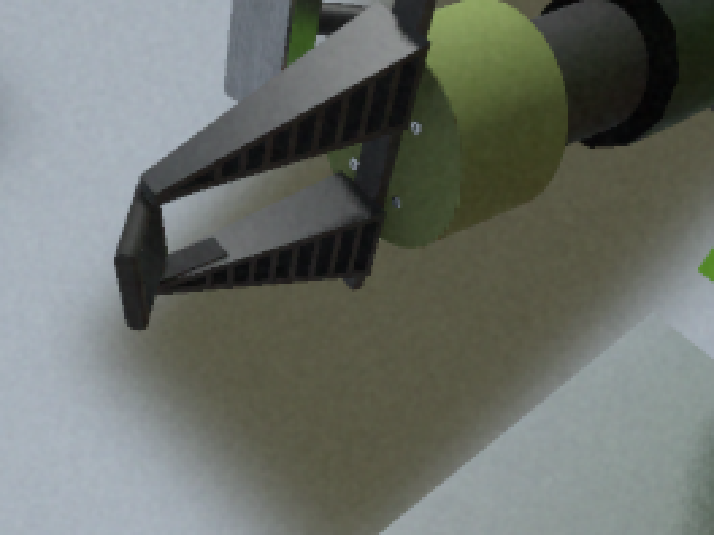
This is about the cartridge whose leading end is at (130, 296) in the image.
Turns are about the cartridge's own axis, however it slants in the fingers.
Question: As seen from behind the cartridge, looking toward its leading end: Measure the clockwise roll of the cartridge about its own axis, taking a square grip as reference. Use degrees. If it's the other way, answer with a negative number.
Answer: 8
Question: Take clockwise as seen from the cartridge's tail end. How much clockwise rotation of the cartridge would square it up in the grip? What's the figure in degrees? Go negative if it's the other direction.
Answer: -8
